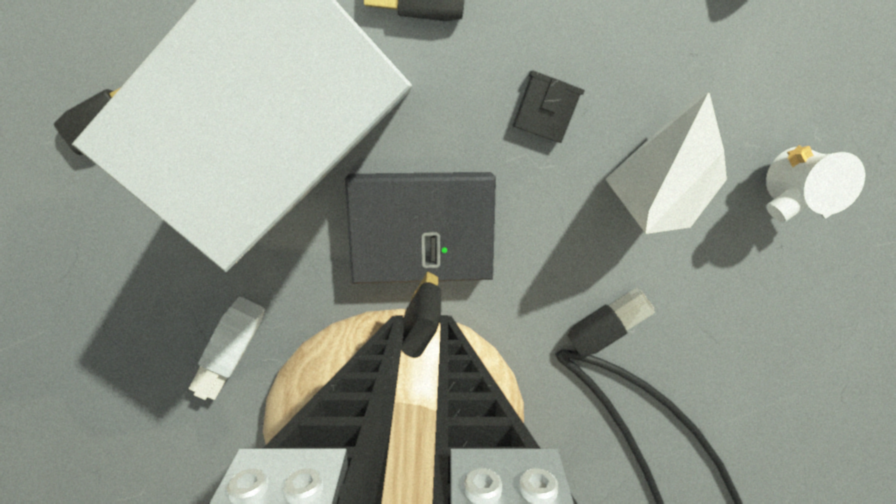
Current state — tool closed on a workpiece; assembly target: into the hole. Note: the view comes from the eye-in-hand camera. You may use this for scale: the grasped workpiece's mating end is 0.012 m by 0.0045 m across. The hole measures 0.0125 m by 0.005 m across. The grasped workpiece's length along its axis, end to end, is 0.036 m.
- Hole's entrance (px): (431, 250)
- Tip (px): (424, 287)
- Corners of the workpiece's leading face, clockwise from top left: (427, 271), (438, 277), (422, 303), (411, 297)
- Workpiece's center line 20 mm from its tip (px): (421, 313)
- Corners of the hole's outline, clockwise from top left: (424, 235), (437, 235), (437, 264), (425, 265)
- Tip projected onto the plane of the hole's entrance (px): (423, 266)
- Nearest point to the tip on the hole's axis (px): (433, 269)
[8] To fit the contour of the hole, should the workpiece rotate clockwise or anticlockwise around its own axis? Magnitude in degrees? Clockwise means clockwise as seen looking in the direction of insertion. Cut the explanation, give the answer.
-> 30 degrees anticlockwise
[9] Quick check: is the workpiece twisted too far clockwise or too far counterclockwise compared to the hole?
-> clockwise
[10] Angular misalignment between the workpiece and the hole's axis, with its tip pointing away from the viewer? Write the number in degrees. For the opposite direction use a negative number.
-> -2
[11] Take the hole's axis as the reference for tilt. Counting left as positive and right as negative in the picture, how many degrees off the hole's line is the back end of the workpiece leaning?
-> 4°
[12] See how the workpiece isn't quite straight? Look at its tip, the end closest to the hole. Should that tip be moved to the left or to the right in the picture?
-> Left
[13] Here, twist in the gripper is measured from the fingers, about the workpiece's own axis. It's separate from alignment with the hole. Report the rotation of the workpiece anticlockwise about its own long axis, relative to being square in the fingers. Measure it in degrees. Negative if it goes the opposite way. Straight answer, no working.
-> -30
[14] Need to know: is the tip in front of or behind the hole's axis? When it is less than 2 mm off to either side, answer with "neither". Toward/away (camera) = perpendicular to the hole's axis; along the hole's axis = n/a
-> Behind
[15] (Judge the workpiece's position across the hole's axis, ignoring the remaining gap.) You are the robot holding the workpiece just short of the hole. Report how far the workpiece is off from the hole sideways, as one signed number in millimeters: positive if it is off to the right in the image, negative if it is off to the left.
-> -3.8 mm
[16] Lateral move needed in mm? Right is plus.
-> 3.8 mm
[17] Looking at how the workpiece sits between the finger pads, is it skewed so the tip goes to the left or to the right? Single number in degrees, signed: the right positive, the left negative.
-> 0
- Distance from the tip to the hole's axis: 7.4 mm
